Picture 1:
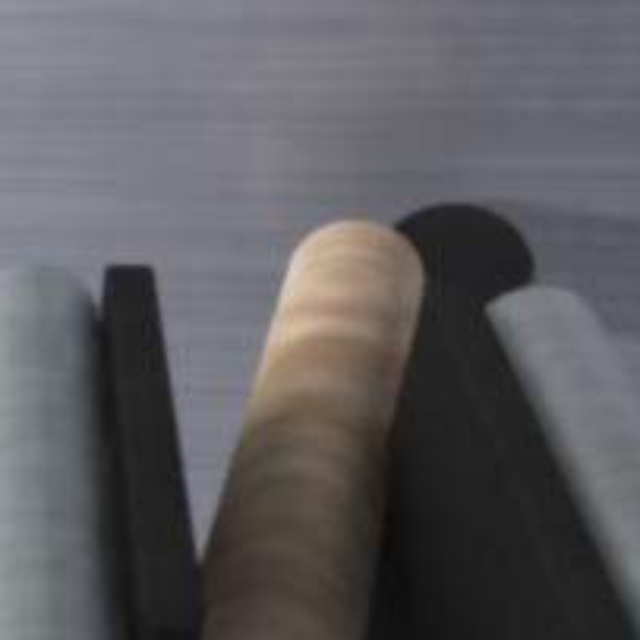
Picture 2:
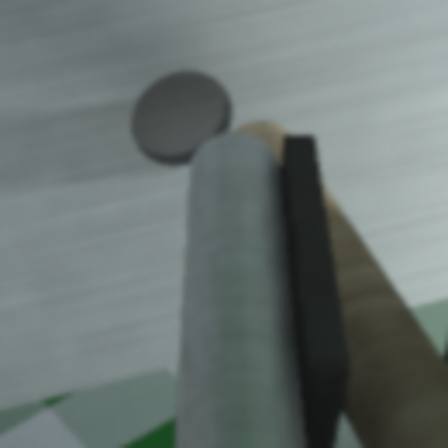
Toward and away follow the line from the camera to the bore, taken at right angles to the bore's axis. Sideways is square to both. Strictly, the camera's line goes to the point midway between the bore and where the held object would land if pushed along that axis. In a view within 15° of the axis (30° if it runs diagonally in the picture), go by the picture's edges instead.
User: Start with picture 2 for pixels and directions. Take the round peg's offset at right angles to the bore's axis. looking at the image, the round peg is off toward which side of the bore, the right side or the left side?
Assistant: the right side
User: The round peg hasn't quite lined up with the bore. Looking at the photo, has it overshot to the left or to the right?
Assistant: It has overshot to the right.
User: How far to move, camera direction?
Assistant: 3.5 mm toward the camera.
